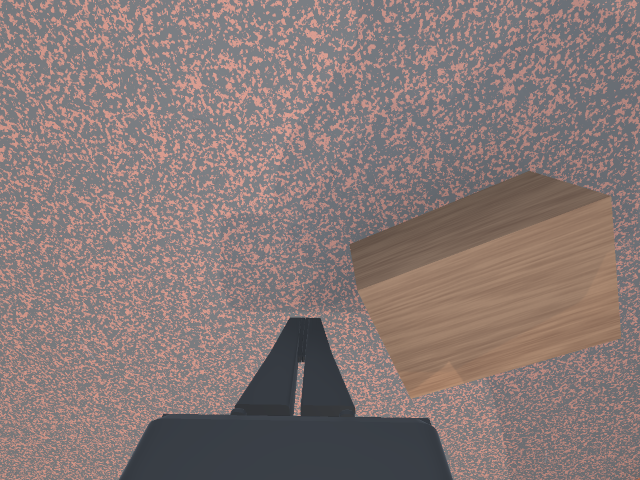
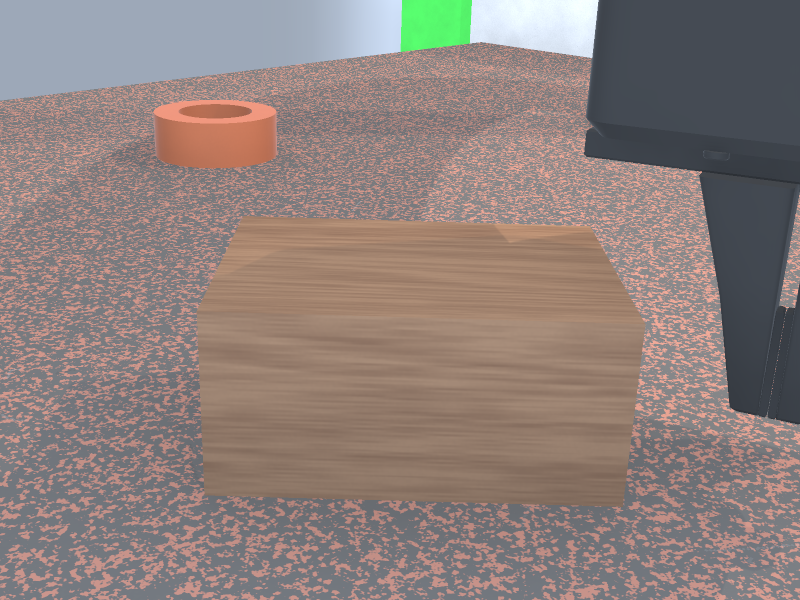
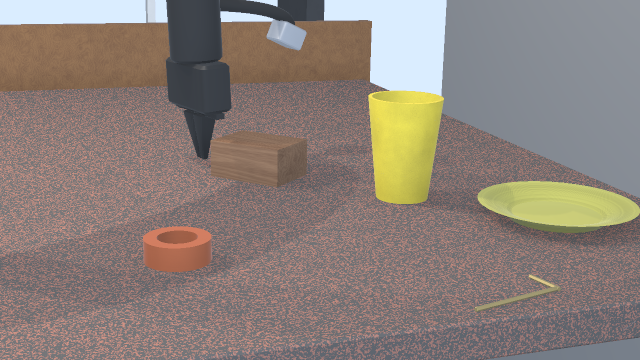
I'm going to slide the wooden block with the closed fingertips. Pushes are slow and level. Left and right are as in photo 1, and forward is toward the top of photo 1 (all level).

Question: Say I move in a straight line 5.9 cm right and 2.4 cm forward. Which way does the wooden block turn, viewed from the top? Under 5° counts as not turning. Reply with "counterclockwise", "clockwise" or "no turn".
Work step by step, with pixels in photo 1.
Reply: The push goes from (305, 320) to (430, 280).
In photo 1, it goes mostly right.
The center of mass is at (469, 285). Projected to the push's height, it's at (458, 271).
The push's line passes through the center of mass.
Pushing right, through the center of mass, slides it with almost no turn.
Answer: no turn

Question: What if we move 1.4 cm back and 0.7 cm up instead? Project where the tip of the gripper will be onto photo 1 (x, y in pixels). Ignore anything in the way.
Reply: (304, 351)

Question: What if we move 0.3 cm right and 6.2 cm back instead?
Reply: (313, 403)

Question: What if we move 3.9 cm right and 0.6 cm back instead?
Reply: (382, 330)

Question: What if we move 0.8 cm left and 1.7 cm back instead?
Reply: (290, 345)
